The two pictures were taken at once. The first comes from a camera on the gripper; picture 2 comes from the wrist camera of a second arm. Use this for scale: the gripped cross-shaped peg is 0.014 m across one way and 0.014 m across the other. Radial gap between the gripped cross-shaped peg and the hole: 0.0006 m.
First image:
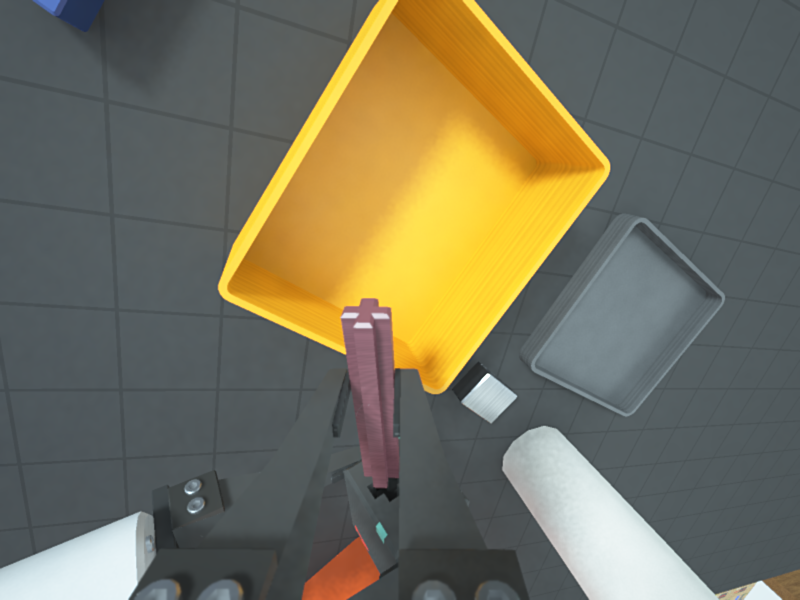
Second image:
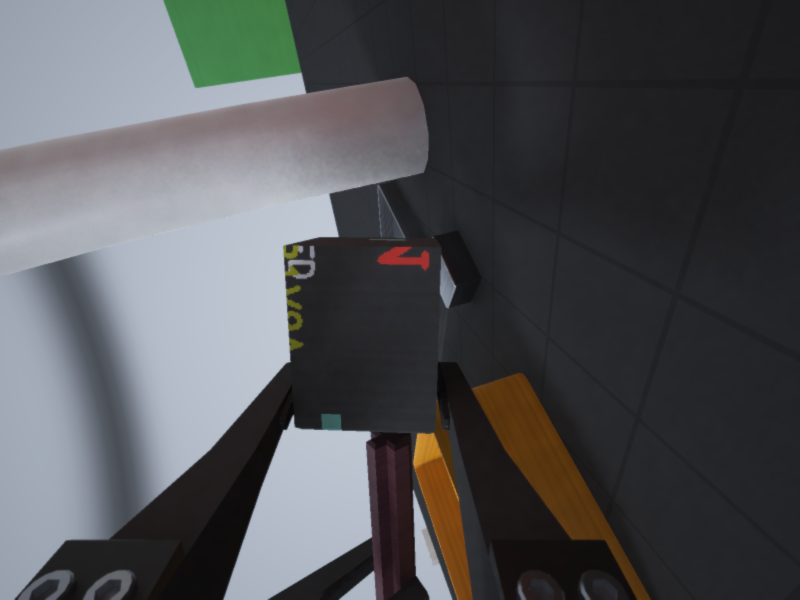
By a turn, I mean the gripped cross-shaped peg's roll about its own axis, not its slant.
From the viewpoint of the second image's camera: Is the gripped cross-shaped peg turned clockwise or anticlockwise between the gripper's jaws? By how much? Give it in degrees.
anticlockwise, 4 degrees
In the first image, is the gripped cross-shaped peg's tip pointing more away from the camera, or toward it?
away
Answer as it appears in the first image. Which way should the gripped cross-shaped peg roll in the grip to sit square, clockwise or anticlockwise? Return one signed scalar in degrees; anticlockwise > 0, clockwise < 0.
+4
